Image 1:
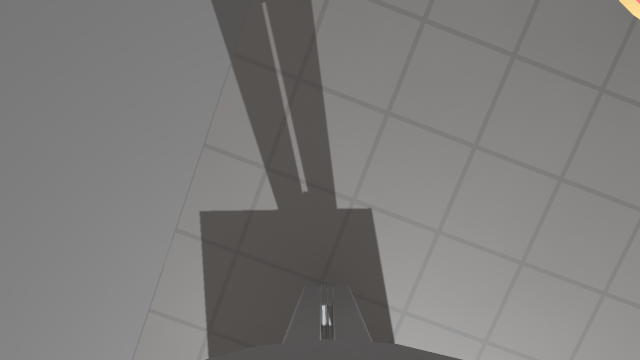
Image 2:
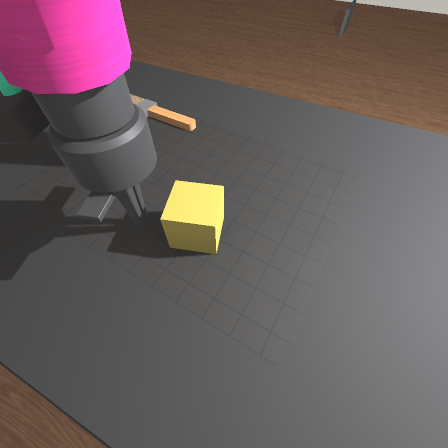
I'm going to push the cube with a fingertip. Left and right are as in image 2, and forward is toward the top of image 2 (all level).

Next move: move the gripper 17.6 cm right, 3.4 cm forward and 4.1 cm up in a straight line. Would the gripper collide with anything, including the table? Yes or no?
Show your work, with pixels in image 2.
Path of the gripper's tip: (141, 220) to (291, 175)
Height above the table: 0.8 cm to 4.9 cm
After 3.9 cm, a finger hits the cube at (174, 183).
Answer: Yes
